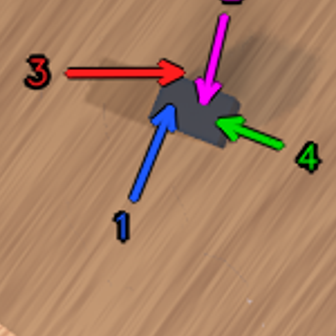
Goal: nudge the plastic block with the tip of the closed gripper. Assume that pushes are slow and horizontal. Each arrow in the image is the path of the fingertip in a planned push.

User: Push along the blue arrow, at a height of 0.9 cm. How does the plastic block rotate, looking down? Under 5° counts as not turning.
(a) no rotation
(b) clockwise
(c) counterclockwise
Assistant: b
